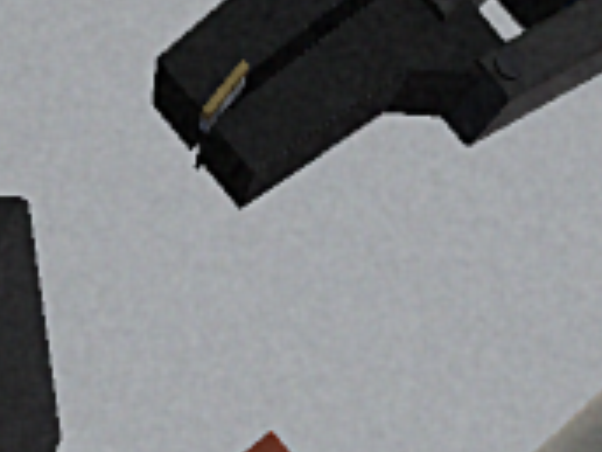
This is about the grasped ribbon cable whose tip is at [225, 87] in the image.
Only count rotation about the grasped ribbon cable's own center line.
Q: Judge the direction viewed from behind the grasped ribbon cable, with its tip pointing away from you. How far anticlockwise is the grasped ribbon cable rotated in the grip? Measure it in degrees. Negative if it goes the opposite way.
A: -13

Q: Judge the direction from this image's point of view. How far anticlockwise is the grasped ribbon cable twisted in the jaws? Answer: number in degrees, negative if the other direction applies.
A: 13
